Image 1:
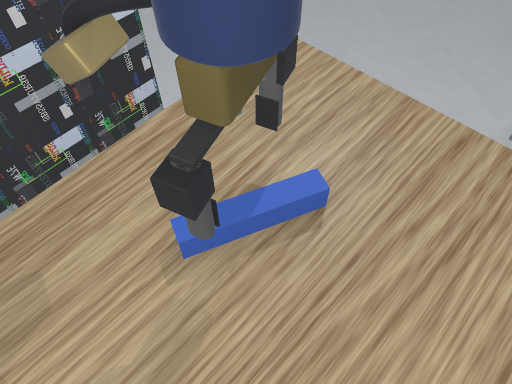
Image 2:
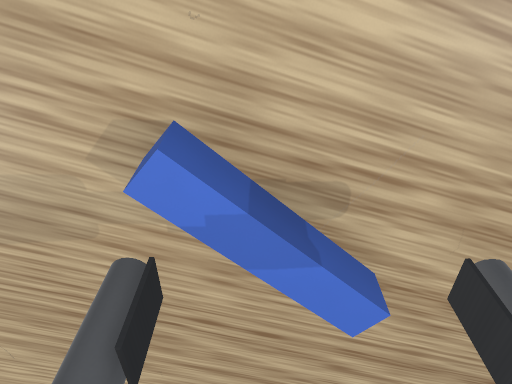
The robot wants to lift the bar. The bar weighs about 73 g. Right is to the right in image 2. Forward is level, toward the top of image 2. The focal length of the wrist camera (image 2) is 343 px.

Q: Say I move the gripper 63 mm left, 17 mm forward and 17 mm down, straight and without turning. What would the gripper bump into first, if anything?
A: Nothing
